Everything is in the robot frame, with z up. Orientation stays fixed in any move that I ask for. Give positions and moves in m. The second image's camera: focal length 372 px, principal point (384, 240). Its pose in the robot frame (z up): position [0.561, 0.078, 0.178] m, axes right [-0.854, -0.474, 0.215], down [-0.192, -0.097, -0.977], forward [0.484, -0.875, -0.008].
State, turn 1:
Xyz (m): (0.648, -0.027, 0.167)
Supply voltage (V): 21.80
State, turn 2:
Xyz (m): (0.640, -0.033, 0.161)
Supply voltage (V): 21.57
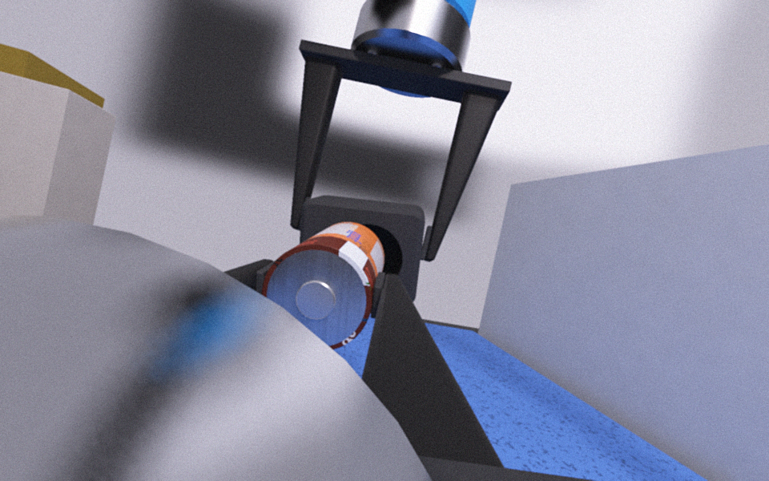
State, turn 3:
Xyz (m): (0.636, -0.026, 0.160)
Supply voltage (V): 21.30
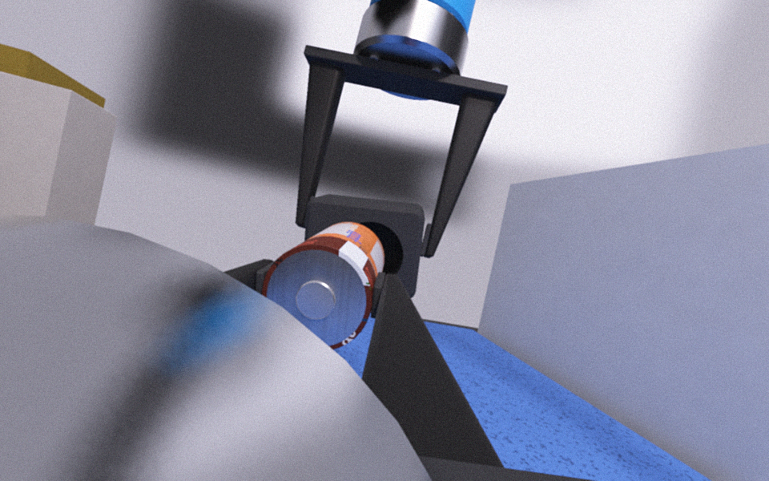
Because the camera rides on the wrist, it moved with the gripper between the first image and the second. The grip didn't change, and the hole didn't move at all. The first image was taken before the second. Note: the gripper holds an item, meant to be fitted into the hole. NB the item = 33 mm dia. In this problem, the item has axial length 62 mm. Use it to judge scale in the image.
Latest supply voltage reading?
21.30 V

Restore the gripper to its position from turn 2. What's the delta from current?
(0.004, -0.007, 0.001)

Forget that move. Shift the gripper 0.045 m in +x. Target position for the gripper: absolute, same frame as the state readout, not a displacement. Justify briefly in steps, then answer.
Now at (0.636, -0.026, 0.160)
Move by (0.045, 0.000, 0.000)
x: 0.636 + 0.045 = 0.681
y: -0.026 + 0.000 = -0.026
z: 0.160 + 0.000 = 0.160
=> (0.681, -0.026, 0.160)
